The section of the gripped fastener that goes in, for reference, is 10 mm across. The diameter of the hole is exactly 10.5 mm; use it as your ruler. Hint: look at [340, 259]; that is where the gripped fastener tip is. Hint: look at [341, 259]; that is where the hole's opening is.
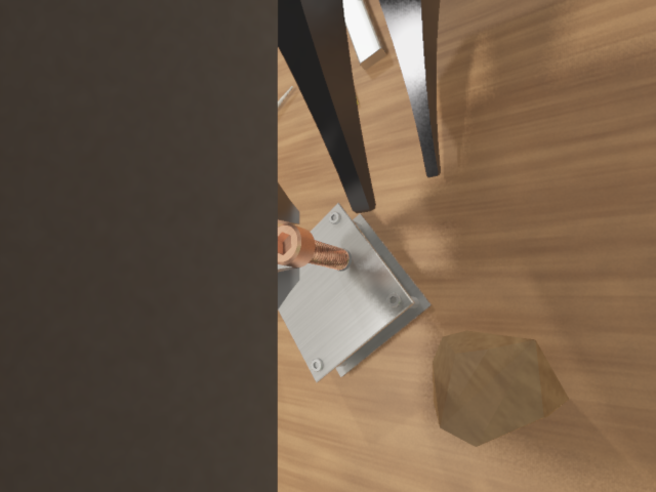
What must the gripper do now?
It's lined up and straight, so push it straight in.
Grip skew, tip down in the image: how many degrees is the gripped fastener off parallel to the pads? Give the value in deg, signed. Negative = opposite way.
+10
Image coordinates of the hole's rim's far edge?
[332, 257]
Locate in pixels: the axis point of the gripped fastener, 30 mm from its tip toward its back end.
[299, 248]
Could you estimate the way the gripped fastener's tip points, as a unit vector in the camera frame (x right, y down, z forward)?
[0.55, 0.17, 0.82]
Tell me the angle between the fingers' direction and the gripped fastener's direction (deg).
22°
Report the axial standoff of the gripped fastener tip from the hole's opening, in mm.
1.3 mm
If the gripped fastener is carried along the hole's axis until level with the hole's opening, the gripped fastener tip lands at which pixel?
[341, 259]
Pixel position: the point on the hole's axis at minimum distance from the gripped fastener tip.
[340, 259]
